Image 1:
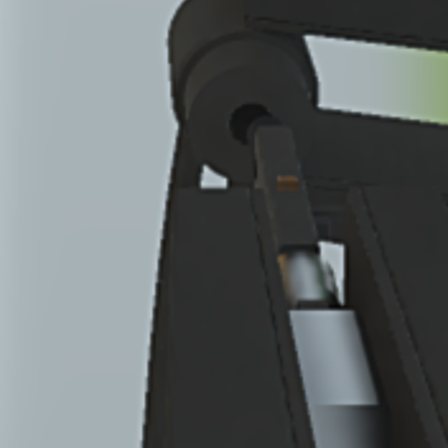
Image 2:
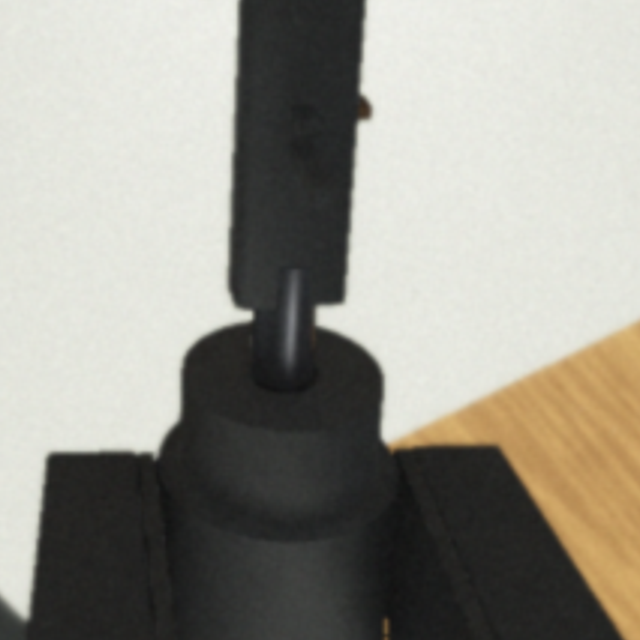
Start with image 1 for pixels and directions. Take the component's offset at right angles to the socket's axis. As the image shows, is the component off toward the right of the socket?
Yes
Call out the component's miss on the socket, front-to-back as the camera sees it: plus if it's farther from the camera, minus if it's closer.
+0.8 mm
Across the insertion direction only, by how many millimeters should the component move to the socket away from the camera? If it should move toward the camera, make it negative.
-0.8 mm
